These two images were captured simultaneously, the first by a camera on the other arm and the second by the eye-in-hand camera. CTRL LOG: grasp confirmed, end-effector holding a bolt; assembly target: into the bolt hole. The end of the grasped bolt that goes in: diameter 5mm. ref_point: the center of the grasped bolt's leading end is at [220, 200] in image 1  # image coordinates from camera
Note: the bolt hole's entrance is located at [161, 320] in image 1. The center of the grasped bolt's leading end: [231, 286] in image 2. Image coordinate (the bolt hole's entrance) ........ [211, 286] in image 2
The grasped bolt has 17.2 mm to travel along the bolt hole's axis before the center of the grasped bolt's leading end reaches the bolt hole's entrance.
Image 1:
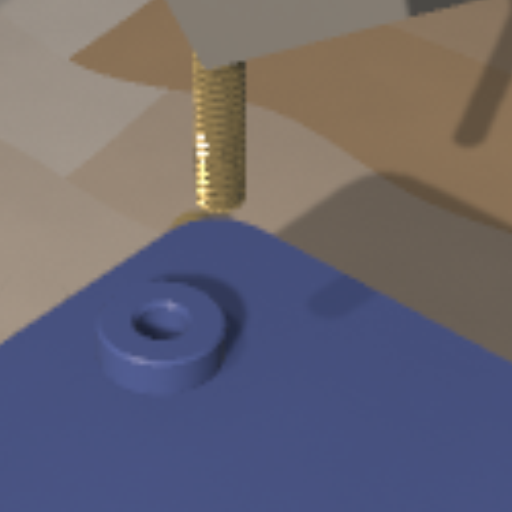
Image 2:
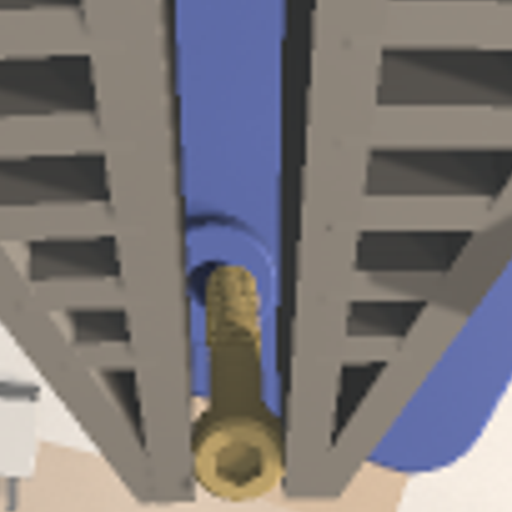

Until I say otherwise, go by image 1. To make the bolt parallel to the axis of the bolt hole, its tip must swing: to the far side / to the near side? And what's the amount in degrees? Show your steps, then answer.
Tip at [220, 200]
10 mm back along its center line: [219, 102]
If it were straight, that would be at [226, 103]
The difference has a component of 1.0 px to the far side
At about 6.04 px/mm, that's 1.0 / 6.04 = 0.2 mm
Its rear end leans asin(0.2 / 10) = 1° that way, so its tip points to the near side
So: 1° to the far side
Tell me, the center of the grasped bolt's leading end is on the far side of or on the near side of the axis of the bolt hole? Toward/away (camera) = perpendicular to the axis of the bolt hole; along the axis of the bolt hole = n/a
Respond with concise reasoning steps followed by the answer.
Image 1: tip at [220, 200], bolt hole at [161, 320]
Image 2: tip at [231, 286], bolt hole at [211, 286]
Let g be the gap along the axis, d the offset away from image 1's camera, and s the offset to the right in image 1
s ≈ 5.6 mm
In image 1 it looks 11.3 mm out along the axis: 0.79 g + 0.61 d - 0.01 s = 11.3
In image 2 it looks 2.0 mm across the axis (right is positive): -0.95 d - 0.3 s = 2.0
Solving: g = 17.4 mm, d = -3.9 mm
So: near side
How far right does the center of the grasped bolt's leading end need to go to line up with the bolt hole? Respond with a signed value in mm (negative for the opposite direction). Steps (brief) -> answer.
Tip at [220, 200], bolt hole at [161, 320]
Gap along the axis ≈ 17.2 mm
Pushed straight in, it lands at [212, 343]
Its miss has a component of 51.9 px right
Scale that way ≈ 9.22 px/mm
Offset = 51.9 / 9.22 = 5.6 mm
So: -5.6
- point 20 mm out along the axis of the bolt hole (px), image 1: [165, 150]
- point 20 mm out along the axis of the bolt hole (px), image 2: [211, 358]
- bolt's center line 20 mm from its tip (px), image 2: [235, 380]
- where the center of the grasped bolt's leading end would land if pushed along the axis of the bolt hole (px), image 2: [229, 230]
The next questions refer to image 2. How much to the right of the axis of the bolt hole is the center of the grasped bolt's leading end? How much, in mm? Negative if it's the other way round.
2.1
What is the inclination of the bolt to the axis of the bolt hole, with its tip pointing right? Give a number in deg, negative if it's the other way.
0
